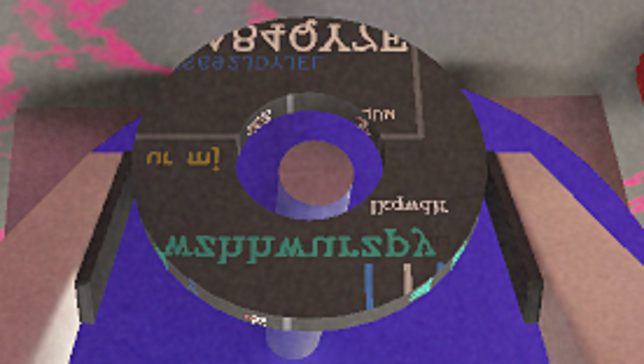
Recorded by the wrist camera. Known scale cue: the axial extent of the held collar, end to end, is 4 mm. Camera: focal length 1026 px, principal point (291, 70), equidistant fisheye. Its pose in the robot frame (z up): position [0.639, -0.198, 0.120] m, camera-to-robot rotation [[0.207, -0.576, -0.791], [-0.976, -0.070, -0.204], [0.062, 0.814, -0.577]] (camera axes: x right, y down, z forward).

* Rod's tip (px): (316, 172)
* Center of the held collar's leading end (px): (309, 171)
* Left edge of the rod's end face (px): (279, 167)
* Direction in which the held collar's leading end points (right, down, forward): [0.01, 0.61, 0.80]
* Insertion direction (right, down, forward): [-0.05, 0.58, 0.81]
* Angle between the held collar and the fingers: 58°
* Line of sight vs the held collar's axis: 32°
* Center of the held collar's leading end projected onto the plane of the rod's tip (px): (307, 182)
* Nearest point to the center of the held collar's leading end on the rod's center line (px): (318, 161)
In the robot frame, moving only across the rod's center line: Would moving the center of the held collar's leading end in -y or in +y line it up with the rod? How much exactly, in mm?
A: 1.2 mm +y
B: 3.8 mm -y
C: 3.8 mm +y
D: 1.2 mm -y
D
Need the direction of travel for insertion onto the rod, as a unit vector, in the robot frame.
[-0.99, -0.16, 0.00]
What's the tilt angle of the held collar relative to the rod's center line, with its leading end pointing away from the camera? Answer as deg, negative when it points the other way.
-1
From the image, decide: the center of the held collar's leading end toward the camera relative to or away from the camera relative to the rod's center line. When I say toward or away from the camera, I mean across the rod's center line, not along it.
Toward
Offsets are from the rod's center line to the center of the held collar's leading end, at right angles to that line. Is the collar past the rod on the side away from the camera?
No
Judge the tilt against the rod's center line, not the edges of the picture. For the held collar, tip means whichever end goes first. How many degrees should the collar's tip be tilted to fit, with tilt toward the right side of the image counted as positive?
-4°
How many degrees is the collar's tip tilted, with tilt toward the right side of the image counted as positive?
4°
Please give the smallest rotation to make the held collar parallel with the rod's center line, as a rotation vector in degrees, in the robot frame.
[0, -2, -4]
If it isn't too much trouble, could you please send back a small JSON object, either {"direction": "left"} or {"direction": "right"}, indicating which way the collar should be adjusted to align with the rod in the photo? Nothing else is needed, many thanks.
{"direction": "right"}
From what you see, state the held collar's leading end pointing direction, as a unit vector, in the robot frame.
[-0.98, -0.22, 0.03]
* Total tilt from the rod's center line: 4°
